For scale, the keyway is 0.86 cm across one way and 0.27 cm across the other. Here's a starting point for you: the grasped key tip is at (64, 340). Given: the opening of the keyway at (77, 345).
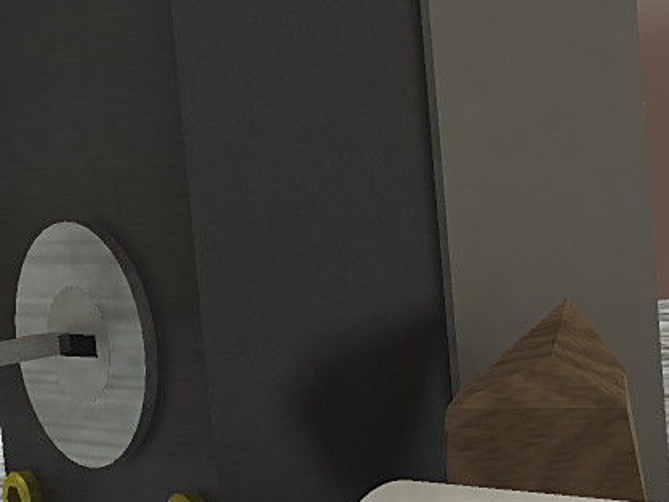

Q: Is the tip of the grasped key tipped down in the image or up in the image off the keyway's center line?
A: Up
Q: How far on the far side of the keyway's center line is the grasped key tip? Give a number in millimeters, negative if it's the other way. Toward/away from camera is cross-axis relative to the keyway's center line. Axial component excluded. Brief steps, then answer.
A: Tip at (64, 340), keyway at (77, 345)
Gap along the axis ≈ 0.2 mm
Pushed straight in, it lands at (66, 340)
Its miss has a component of 10.8 px away from the camera
Scale that way ≈ 4.25 px/mm
Offset = 10.8 / 4.25 = 2.5 mm
Answer: 2.5
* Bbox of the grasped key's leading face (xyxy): [58, 331, 71, 350]
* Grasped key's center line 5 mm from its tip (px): (26, 347)
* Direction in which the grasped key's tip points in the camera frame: [0.71, -0.18, 0.68]
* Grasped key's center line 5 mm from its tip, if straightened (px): (26, 346)
